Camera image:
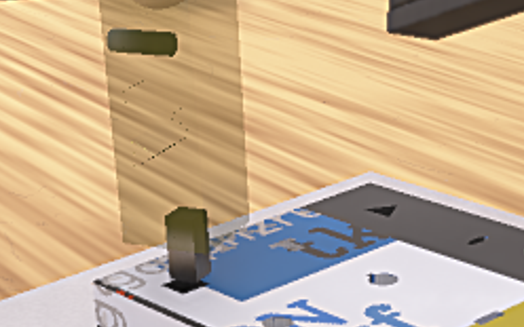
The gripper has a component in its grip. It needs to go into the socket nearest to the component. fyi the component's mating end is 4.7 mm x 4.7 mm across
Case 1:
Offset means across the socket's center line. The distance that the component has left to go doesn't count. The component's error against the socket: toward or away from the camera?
Away
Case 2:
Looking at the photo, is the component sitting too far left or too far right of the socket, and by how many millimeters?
Too far right, 1 mm
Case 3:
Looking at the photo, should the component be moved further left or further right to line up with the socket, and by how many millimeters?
Further left, 1 mm
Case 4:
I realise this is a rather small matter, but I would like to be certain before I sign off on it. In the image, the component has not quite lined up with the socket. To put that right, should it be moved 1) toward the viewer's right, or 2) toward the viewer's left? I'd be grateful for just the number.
2
